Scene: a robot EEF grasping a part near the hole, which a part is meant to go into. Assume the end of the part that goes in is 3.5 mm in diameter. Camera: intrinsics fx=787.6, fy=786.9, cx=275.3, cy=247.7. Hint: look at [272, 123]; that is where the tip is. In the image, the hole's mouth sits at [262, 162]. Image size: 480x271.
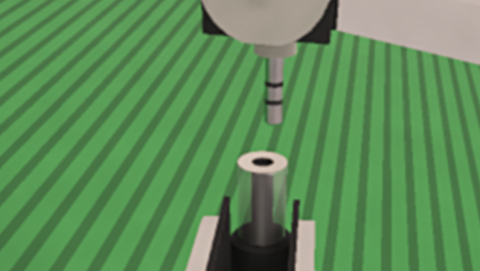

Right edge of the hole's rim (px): [274, 162]
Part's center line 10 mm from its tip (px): [274, 73]
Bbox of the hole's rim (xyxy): [251, 157, 274, 167]
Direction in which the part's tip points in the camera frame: [-0.03, 0.87, 0.49]
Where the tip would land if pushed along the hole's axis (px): [272, 132]
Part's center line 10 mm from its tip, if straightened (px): [273, 73]
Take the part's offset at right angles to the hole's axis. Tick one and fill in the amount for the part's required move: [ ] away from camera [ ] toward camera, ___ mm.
Toward camera, 14 mm
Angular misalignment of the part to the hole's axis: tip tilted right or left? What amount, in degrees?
0.3° left
